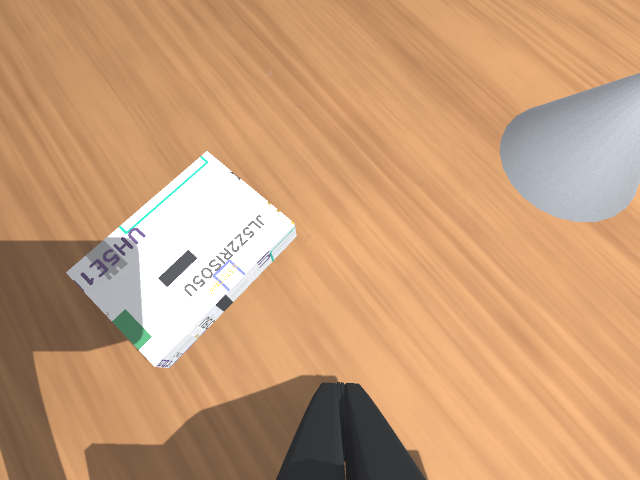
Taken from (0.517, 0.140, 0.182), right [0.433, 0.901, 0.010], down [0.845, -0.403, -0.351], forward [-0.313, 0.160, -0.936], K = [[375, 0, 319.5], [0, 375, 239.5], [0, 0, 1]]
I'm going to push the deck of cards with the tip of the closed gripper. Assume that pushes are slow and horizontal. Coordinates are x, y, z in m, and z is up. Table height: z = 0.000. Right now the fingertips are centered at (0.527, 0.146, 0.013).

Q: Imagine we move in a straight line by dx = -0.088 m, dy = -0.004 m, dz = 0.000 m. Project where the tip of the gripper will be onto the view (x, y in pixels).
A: (251, 224)

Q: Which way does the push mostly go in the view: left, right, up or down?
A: up

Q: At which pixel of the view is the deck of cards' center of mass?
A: (189, 253)

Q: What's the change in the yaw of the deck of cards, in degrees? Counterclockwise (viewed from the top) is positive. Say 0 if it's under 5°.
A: 26
